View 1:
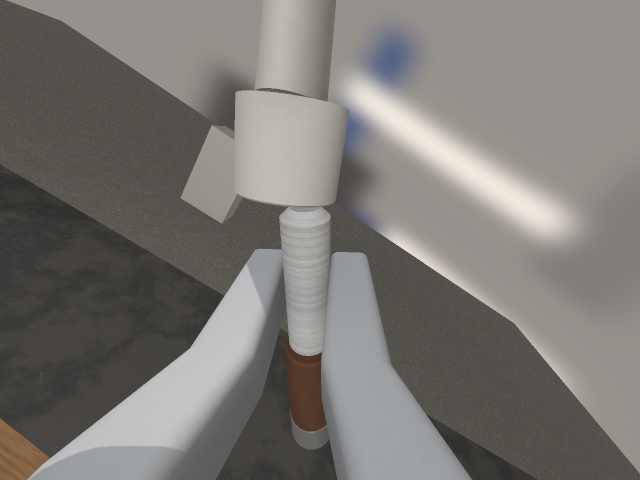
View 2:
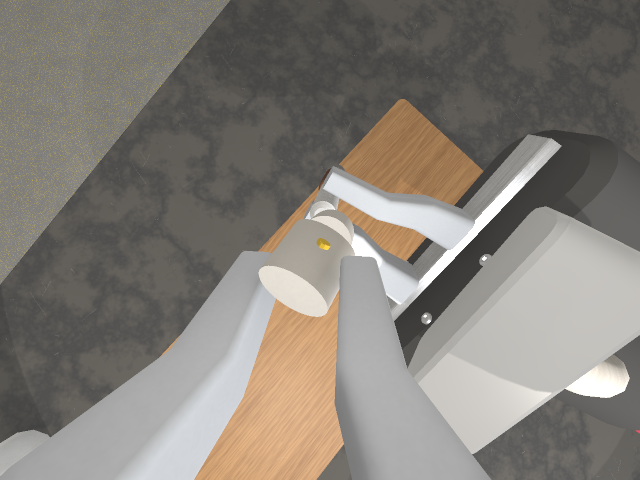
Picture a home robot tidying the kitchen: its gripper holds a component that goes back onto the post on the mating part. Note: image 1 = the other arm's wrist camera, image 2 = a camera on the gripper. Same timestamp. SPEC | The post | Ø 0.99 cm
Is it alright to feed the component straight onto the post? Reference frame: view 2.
Not yet. Swing the component's rear end 6° right and 9° to the far side, pivoting on its leading end. Shift the component 4.7 mm left and 3.8 mm to the near side. Then slide it straight on.
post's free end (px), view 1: [304, 206]
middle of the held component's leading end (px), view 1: [285, 195]
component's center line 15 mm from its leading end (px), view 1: [294, 94]
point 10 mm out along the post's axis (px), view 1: [302, 151]
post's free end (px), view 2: [322, 215]
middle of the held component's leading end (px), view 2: [331, 232]
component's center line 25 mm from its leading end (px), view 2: [318, 252]
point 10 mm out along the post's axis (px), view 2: [318, 225]
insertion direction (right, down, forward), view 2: [0.12, -0.42, 0.90]
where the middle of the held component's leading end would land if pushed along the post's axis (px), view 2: [332, 227]
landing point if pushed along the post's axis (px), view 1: [287, 217]
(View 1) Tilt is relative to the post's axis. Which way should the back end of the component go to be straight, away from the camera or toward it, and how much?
Toward the camera, 7 degrees.
